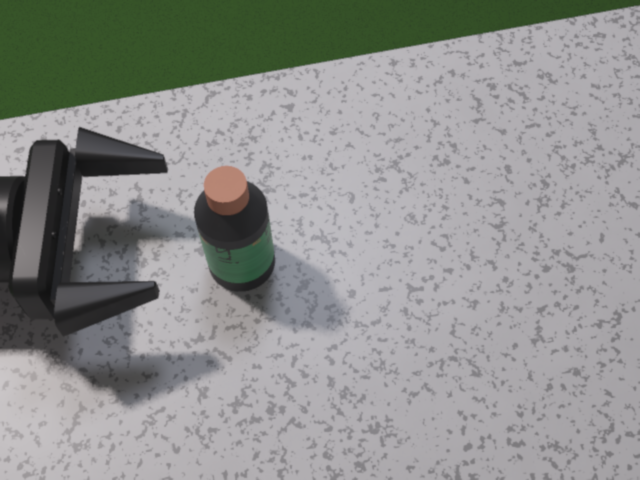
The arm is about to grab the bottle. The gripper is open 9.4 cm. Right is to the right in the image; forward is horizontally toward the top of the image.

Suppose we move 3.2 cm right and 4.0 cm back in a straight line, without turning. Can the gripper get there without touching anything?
No
